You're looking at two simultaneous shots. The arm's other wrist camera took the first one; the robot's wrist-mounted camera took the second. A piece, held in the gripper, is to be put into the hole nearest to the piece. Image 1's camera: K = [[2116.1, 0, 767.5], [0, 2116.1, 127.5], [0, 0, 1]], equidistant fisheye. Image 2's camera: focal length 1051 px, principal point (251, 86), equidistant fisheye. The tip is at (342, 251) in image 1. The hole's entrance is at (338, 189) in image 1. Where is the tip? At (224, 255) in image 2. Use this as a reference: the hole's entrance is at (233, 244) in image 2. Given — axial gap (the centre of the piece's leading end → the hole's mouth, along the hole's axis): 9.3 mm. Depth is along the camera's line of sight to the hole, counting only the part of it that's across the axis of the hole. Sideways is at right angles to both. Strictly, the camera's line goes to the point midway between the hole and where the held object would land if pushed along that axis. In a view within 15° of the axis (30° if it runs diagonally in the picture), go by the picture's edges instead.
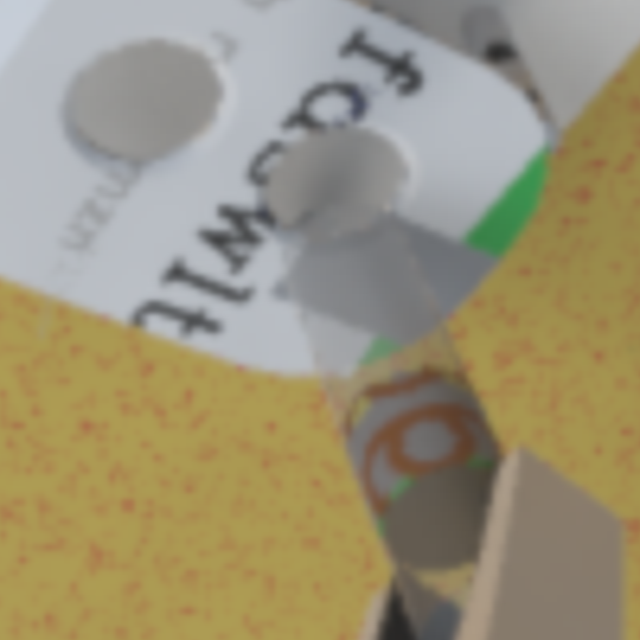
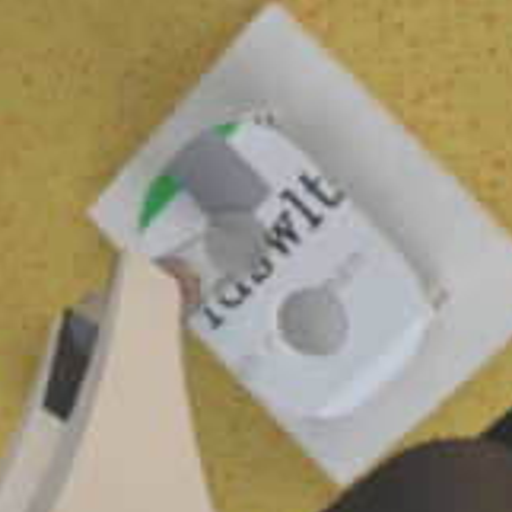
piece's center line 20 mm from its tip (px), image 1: (398, 389)
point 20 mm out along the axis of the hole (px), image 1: (387, 329)
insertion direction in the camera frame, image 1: [-0.37, -0.61, 0.70]
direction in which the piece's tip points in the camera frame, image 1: [-0.39, -0.55, 0.74]
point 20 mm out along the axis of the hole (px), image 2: (194, 262)
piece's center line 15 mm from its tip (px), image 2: (192, 275)
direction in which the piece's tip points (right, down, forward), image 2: [0.36, -0.10, 0.93]
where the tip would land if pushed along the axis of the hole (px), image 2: (240, 247)
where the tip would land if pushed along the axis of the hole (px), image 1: (321, 188)

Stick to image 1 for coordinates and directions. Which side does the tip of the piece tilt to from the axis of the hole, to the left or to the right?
left

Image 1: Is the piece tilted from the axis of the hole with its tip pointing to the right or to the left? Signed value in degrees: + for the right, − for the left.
-2

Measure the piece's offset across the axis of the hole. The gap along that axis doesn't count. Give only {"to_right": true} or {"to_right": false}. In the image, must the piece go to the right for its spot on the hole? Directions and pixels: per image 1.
{"to_right": true}

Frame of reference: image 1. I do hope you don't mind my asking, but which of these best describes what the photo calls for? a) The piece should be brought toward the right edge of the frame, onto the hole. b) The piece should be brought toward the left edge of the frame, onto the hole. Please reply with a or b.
a

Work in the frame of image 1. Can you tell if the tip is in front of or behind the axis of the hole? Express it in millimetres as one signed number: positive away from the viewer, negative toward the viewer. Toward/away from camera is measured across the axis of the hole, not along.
-0.7

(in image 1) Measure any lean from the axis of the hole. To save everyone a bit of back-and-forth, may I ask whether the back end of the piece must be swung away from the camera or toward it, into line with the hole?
Away

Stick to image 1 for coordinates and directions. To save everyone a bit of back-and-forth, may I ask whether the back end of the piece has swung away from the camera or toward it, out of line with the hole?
Toward

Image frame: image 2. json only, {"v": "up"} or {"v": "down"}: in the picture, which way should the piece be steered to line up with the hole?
{"v": "up"}

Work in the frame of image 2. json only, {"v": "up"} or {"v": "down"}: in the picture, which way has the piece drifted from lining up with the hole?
{"v": "down"}
